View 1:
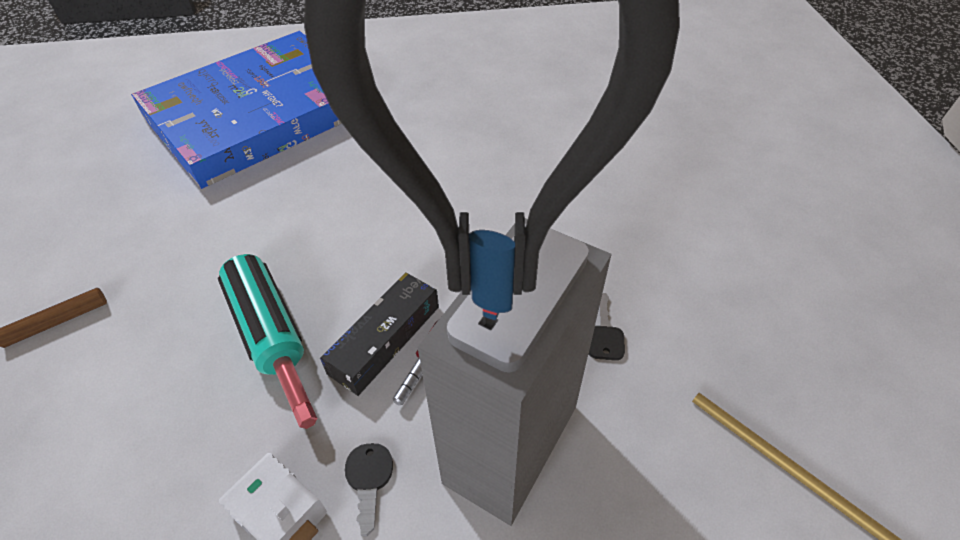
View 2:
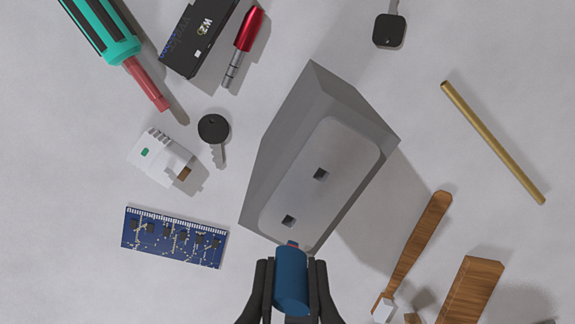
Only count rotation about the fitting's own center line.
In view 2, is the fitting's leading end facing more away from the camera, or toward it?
away
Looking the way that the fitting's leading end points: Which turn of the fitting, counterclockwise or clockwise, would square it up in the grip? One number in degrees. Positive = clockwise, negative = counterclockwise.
-21
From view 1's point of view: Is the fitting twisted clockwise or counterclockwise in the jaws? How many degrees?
clockwise, 21°
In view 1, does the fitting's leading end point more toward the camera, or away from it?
away
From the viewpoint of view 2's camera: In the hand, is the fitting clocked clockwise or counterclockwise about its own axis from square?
clockwise
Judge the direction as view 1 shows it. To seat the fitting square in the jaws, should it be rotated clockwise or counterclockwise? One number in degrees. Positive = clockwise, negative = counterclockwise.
-21
